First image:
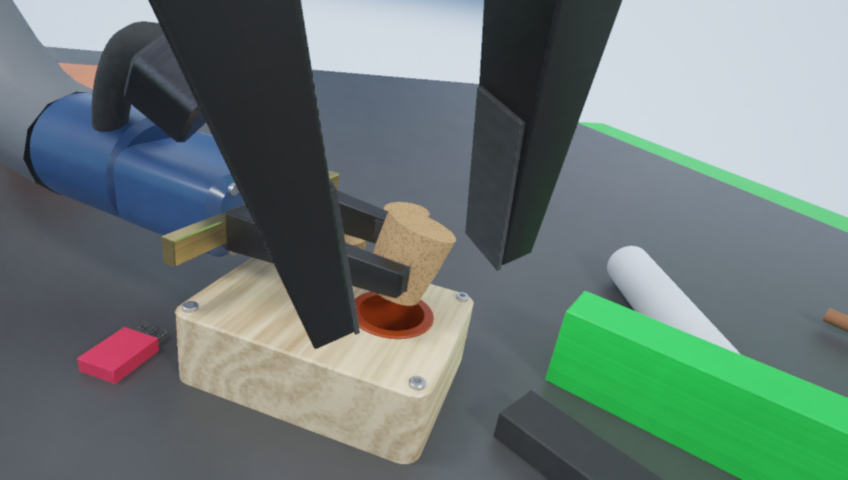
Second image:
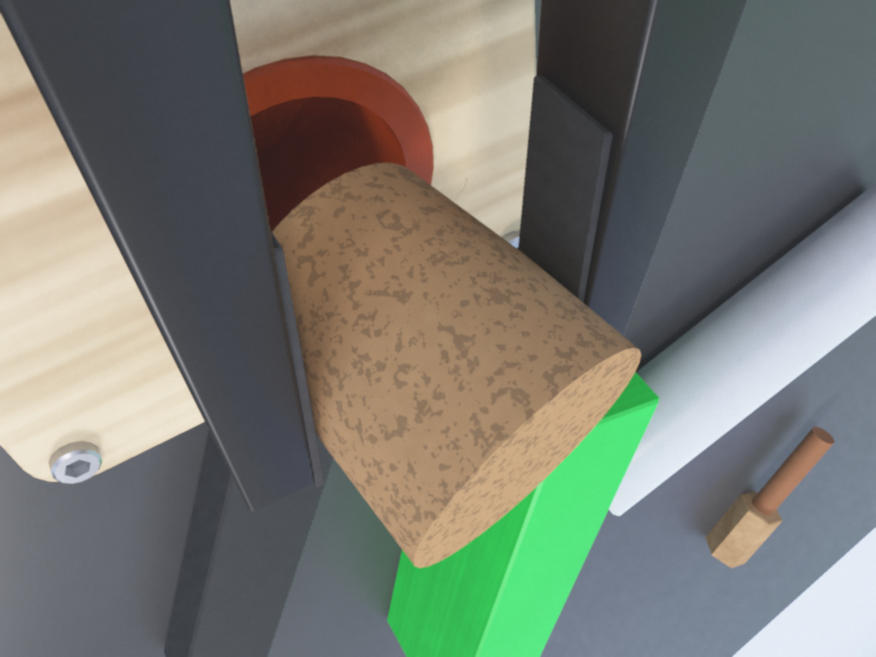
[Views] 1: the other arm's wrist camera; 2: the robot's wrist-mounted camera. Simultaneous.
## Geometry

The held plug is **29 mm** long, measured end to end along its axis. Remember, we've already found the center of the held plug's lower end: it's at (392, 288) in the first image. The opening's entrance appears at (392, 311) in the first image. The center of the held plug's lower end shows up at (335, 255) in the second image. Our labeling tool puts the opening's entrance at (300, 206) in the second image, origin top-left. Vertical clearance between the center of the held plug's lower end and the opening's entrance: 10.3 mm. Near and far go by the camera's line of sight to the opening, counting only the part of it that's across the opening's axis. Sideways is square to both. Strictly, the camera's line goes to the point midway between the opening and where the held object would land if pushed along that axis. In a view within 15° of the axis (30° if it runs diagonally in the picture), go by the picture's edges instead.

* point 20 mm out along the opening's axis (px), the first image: (398, 267)
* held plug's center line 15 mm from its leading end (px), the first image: (407, 255)
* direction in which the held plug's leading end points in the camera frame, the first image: [-0.41, 0.87, 0.28]
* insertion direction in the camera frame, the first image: [-0.15, 0.90, 0.42]
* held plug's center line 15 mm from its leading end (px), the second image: (431, 356)
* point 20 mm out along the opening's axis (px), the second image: (381, 322)
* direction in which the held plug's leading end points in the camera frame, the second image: [-0.65, -0.67, 0.35]
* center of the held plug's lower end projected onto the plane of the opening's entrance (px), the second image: (296, 200)
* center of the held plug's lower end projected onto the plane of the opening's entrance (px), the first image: (389, 310)
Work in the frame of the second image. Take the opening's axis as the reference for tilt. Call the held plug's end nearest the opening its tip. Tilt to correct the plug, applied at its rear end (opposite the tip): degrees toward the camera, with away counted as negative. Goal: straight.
16°
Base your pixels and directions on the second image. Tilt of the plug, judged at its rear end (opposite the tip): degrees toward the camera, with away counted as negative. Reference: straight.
-16°
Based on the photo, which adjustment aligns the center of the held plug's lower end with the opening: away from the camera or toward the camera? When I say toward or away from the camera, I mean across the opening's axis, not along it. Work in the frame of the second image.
away
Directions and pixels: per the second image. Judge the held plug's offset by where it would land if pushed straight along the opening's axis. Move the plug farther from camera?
Yes
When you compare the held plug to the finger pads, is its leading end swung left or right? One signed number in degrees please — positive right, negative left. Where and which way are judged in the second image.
-13
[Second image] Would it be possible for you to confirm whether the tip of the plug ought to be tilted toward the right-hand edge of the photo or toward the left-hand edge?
It ought to be tilted toward the right-hand edge.
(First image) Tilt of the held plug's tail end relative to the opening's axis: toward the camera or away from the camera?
away
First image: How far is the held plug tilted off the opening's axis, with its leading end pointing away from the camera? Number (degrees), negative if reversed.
-7
